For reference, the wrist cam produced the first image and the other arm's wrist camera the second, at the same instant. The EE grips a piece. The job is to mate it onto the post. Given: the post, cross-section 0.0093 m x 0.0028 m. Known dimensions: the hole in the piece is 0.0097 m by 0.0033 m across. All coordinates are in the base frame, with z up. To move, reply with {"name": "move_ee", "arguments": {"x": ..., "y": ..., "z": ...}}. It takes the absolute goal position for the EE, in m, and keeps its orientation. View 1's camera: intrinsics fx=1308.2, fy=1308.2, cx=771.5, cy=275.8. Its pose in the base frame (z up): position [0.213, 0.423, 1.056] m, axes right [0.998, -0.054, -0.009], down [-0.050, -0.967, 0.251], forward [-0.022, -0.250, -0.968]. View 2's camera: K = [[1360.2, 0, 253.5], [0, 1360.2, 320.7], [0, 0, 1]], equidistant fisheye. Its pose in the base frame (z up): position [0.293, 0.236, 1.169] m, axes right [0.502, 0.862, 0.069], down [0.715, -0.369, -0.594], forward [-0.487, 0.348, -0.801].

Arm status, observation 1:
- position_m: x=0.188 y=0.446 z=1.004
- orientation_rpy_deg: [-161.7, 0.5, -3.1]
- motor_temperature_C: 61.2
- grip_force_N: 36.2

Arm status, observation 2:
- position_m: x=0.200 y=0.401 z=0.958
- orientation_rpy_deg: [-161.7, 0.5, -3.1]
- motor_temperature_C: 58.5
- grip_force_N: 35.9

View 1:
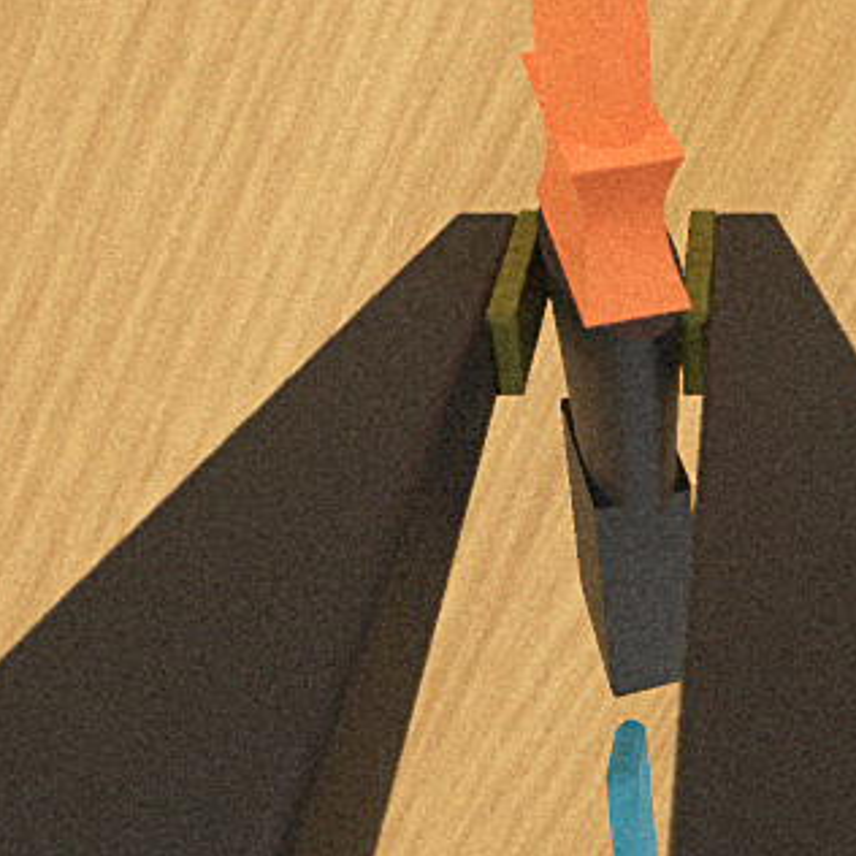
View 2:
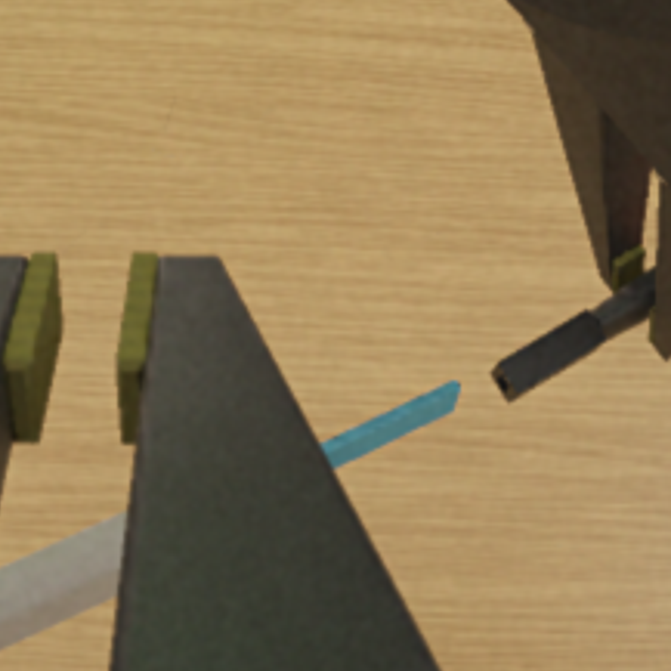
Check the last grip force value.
35.9 N
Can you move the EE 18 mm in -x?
{"name": "move_ee", "arguments": {"x": 0.182, "y": 0.401, "z": 0.958}}
